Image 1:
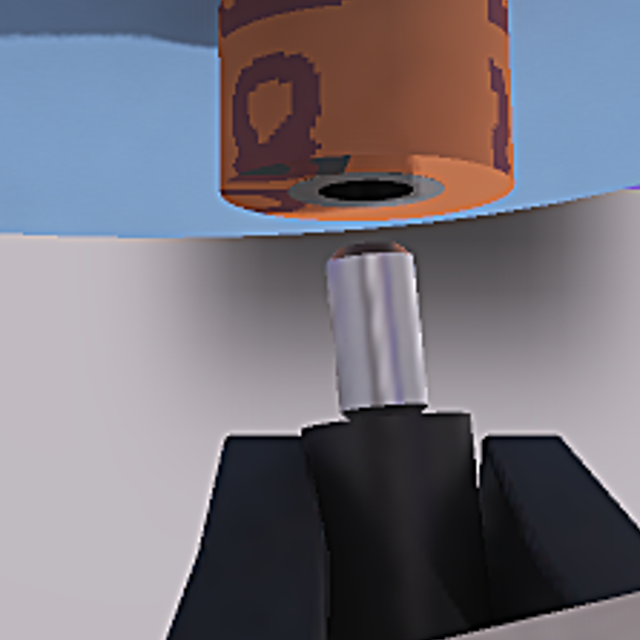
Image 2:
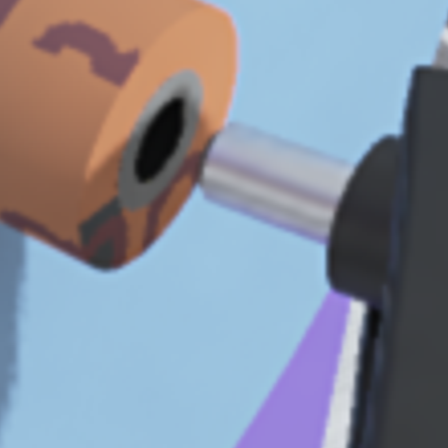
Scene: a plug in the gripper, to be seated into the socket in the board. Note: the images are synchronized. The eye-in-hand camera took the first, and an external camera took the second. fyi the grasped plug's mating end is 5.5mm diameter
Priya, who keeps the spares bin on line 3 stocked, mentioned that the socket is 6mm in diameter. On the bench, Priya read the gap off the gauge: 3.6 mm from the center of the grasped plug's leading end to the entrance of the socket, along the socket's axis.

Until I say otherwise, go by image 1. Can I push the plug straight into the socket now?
Not yet. Swing the plug's tail end 4° left and 3° towards the camera, pivoting on its tip. Move the plug 0.6 mm towards the camera. Then guide it straight in.
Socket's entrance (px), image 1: [366, 190]
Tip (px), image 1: [367, 247]
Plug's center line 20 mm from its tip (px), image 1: [400, 569]
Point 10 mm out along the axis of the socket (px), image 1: [369, 347]
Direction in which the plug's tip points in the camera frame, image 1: [-0.08, -0.98, 0.18]
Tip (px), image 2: [212, 157]
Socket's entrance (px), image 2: [160, 140]
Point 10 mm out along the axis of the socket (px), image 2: [293, 204]
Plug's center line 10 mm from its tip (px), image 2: [352, 209]
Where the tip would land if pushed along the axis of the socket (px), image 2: [165, 135]
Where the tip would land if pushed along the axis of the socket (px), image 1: [366, 192]
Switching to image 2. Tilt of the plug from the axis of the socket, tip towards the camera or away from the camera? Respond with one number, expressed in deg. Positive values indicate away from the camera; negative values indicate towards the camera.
1
